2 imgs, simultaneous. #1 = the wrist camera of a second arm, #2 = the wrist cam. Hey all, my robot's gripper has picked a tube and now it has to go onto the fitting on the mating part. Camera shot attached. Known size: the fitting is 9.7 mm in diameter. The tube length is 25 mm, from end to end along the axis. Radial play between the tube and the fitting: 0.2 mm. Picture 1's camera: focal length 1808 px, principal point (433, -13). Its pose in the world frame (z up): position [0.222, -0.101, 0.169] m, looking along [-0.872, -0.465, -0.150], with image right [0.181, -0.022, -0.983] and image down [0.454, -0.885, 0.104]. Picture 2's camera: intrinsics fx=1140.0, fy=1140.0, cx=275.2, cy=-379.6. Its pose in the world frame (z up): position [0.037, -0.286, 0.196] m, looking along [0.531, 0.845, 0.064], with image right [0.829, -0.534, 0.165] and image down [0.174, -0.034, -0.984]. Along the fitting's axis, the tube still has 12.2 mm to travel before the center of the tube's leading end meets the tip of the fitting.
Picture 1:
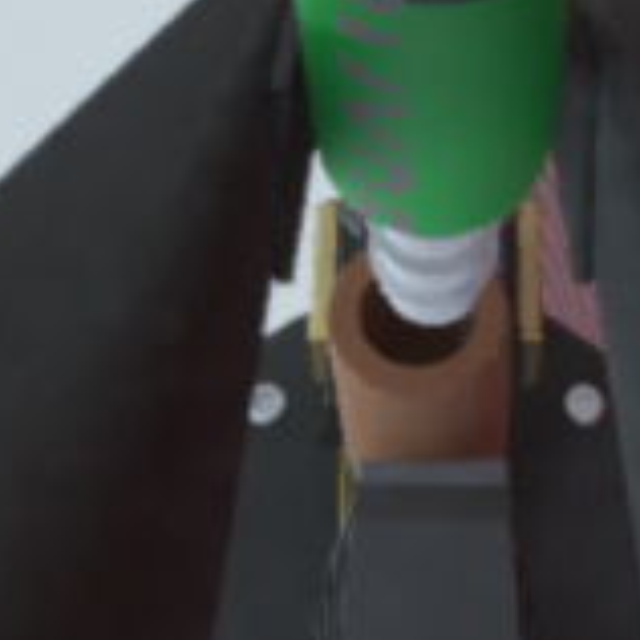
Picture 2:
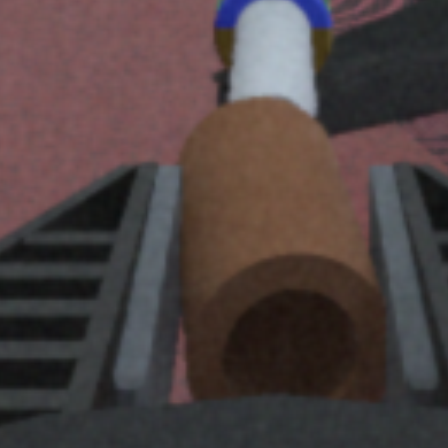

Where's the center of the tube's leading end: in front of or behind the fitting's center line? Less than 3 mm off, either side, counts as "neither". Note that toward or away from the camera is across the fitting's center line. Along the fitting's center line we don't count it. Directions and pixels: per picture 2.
neither
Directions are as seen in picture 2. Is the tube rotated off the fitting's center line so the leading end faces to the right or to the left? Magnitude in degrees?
7.0° left
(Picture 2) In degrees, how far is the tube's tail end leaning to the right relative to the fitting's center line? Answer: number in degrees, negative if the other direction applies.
+7.0
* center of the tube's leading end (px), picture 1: (417, 312)
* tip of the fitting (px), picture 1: (433, 277)
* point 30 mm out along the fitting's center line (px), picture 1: (433, 394)
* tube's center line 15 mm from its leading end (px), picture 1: (422, 388)
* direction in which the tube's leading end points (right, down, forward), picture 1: [-0.03, -0.60, -0.80]
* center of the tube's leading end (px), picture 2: (255, 174)
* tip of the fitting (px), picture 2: (272, 129)
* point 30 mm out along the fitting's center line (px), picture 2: (271, 304)
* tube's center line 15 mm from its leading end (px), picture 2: (274, 271)
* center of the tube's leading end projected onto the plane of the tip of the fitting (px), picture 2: (257, 117)
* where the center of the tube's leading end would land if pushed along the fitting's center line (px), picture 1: (416, 258)
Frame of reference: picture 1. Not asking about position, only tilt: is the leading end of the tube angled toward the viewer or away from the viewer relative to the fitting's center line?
away
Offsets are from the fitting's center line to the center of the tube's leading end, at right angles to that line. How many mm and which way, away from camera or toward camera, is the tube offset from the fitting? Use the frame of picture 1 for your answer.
1.6 mm away from the camera.
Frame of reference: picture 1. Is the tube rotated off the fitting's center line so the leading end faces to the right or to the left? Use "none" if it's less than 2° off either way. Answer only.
none
